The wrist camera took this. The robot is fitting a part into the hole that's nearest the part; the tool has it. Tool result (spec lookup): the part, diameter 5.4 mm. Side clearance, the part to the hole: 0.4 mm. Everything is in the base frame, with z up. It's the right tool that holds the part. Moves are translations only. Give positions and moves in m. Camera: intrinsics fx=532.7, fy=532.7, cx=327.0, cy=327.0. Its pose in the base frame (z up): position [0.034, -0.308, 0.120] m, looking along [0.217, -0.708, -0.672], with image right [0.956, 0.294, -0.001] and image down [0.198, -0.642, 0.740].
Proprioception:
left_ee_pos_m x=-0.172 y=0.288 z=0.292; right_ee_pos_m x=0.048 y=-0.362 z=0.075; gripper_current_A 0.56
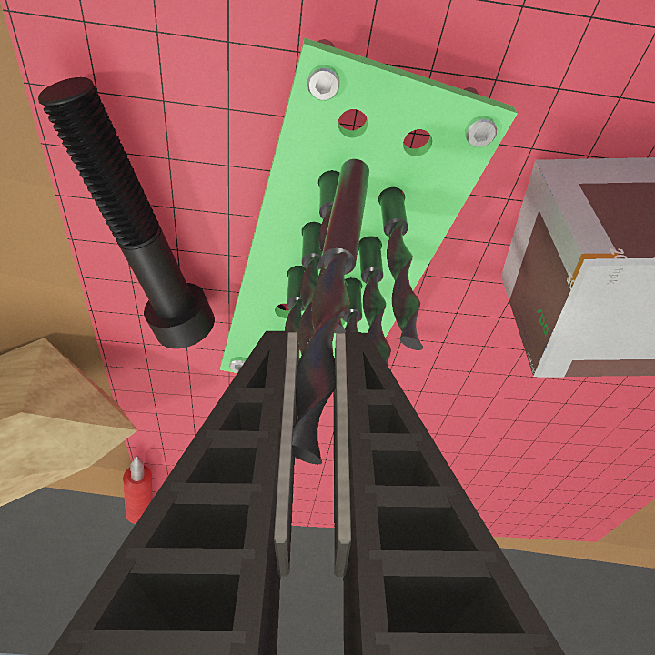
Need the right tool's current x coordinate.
0.048 m
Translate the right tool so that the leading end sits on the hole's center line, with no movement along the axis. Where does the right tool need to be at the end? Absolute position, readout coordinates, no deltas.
x=0.048 y=-0.362 z=0.075
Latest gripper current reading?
0.56 A
